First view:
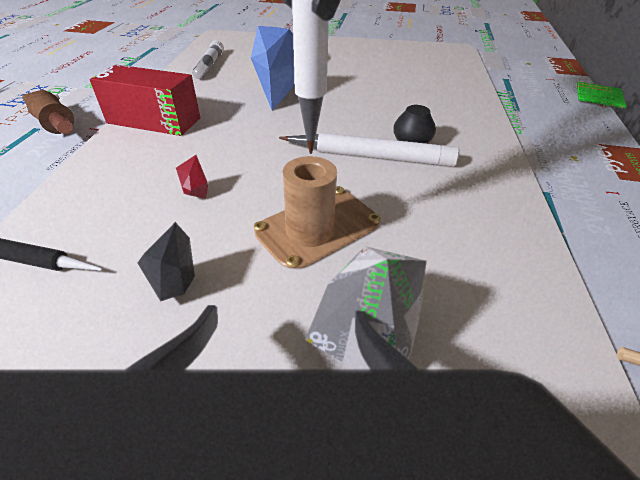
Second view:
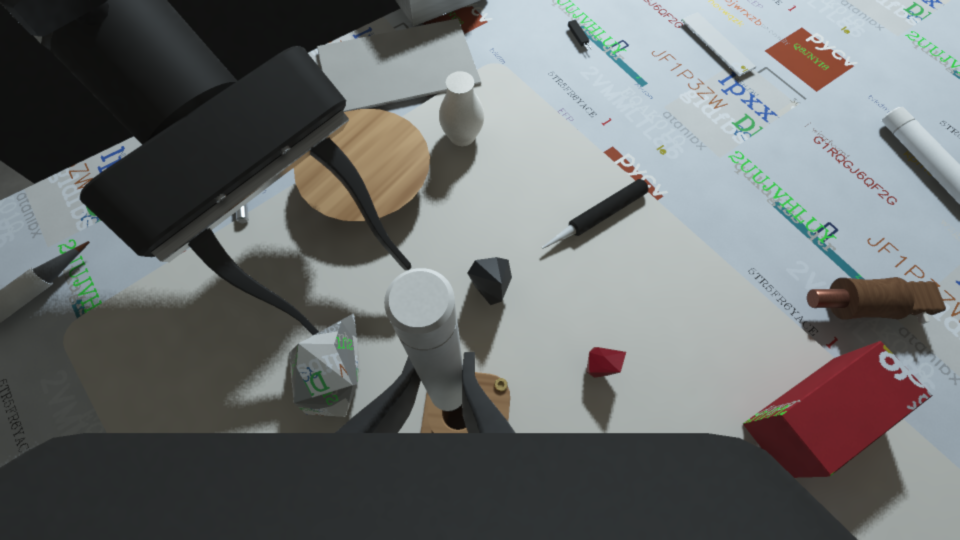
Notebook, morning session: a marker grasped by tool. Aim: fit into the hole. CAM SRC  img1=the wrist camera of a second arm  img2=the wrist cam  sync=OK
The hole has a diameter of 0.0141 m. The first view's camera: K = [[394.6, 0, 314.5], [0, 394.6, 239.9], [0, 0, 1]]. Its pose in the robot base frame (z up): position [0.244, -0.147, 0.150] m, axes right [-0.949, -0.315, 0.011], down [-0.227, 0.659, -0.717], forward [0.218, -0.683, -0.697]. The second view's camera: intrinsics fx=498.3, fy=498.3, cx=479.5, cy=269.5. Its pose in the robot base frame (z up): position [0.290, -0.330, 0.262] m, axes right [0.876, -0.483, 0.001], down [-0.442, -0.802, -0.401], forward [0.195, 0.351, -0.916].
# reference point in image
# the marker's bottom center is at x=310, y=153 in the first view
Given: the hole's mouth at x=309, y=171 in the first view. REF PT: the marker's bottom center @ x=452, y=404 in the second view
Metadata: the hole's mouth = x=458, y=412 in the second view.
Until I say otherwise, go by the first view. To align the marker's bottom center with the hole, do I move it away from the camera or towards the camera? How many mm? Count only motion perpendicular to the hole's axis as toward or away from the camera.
Away, 3 mm

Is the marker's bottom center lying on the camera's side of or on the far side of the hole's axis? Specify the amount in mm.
Camera's side, 3 mm

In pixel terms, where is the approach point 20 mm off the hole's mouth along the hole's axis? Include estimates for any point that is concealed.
x=310, y=133

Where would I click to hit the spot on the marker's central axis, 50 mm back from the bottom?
x=310, y=35

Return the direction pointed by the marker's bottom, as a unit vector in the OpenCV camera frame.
[-0.01, 0.72, 0.70]

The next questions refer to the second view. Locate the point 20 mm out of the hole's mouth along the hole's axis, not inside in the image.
x=456, y=405

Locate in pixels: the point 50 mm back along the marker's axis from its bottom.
x=444, y=380

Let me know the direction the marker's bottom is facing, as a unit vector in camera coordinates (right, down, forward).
[0.00, 0.40, 0.91]

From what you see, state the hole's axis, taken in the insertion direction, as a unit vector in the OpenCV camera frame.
[0.00, 0.40, 0.92]

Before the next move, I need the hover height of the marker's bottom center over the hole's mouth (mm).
12 mm

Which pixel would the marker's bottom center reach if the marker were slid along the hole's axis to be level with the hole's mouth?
x=453, y=409

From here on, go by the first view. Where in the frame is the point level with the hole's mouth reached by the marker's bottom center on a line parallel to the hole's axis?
x=310, y=174

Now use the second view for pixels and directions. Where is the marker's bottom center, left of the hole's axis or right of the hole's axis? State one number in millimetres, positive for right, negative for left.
-2

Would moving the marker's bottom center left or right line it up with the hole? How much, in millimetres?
Right, 2 mm
